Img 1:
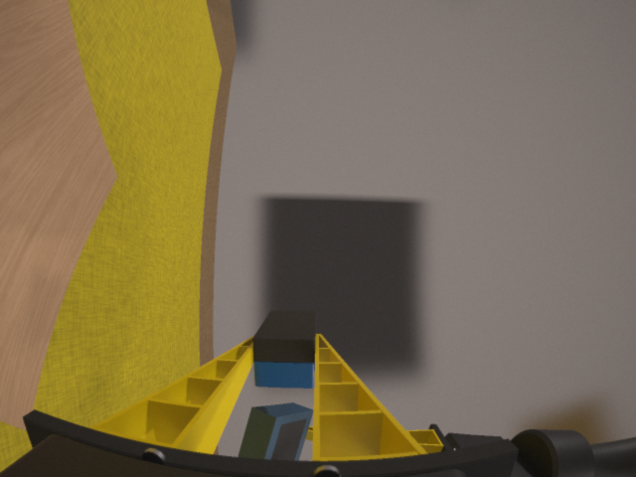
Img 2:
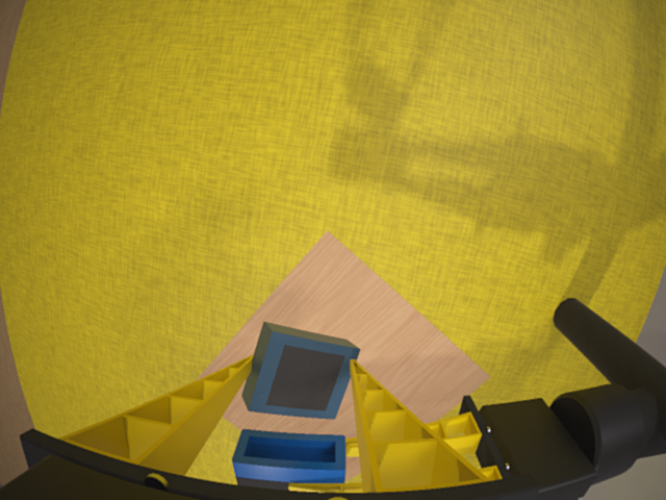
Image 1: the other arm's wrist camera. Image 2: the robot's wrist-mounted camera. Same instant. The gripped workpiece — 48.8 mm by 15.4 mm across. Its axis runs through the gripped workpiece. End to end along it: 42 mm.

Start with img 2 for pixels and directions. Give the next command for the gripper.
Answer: Swing the gripped workpiece's back end 19° left and 13° to the near side, pivoting on its leading end. Twist it 25° clockwise, as seen from its back end. Move the gripped workpiece 0.6 mm left and 3.0 mm to the near side. Then push it straight in.
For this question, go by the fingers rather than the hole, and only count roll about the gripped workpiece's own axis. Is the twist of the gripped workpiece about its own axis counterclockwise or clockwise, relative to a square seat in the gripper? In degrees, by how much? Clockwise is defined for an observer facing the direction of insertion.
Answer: counterclockwise, 27°
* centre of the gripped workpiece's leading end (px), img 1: (285, 409)
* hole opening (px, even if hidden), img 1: (289, 364)
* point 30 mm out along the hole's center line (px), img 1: (291, 411)
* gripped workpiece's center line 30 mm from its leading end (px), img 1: (272, 454)
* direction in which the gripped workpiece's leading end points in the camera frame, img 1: [0.26, -0.92, 0.29]
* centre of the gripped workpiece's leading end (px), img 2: (288, 409)
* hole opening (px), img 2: (290, 449)
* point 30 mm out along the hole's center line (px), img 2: (287, 410)
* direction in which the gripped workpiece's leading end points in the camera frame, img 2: [-0.31, 0.95, -0.03]
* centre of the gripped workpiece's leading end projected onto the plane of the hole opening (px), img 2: (291, 446)
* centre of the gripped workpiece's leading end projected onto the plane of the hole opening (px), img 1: (284, 364)
